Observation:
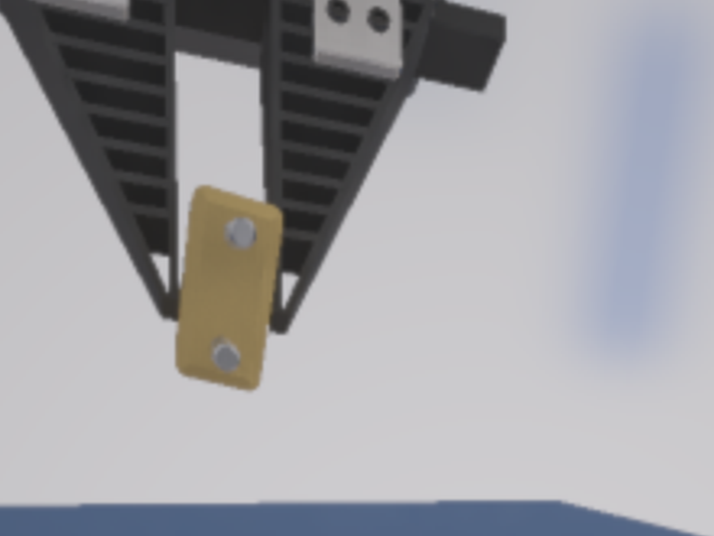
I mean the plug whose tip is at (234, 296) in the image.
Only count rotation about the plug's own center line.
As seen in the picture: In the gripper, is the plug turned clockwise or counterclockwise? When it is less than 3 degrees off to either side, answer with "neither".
Clockwise
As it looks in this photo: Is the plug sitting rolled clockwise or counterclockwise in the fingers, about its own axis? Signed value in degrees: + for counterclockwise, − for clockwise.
-7
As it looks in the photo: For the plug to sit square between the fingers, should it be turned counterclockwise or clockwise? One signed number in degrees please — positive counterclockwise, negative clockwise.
7
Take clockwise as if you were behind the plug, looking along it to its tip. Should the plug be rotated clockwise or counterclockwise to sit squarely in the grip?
Clockwise
